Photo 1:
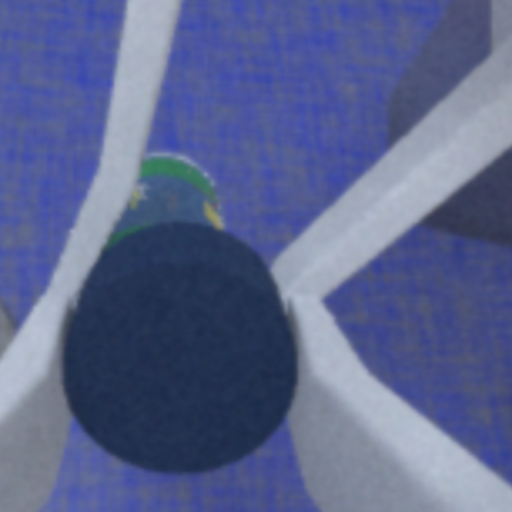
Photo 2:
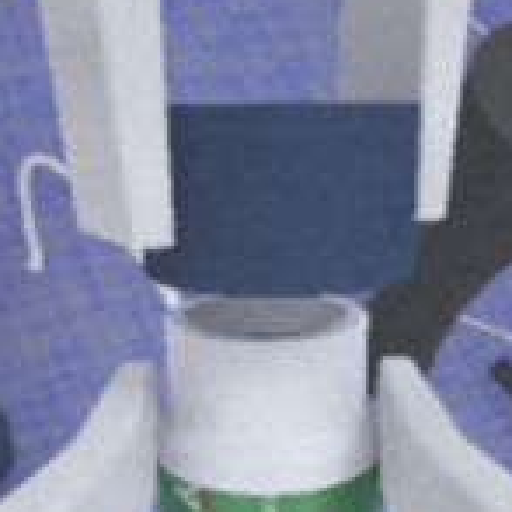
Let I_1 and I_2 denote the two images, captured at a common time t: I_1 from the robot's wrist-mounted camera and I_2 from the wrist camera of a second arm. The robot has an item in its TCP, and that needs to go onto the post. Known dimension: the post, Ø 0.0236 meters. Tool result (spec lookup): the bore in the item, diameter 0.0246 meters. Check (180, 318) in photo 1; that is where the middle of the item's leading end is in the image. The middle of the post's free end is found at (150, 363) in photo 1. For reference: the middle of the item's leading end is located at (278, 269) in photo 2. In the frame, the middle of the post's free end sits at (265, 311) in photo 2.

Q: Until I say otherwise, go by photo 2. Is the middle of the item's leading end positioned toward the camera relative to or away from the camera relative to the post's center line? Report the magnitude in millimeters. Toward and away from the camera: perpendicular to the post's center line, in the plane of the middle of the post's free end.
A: toward, 11.1 mm

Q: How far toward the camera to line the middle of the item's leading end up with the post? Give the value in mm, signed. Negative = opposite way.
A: -11.1

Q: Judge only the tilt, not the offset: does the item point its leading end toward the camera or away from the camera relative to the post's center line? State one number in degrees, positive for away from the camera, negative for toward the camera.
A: 0

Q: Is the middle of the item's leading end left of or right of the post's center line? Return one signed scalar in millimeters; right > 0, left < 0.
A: 1.5

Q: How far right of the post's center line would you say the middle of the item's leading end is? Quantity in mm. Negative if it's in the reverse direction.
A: 1.5
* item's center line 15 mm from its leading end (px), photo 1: (180, 370)
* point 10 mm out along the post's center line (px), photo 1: (147, 397)
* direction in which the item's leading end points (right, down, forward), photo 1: [0.00, -0.37, 0.93]
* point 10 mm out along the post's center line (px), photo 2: (264, 225)
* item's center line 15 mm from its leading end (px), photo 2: (277, 116)
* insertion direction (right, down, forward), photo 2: [0.01, 0.94, 0.33]
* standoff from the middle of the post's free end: 7.1 mm
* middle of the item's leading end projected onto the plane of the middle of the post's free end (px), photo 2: (279, 335)
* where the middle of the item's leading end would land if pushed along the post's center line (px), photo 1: (180, 298)
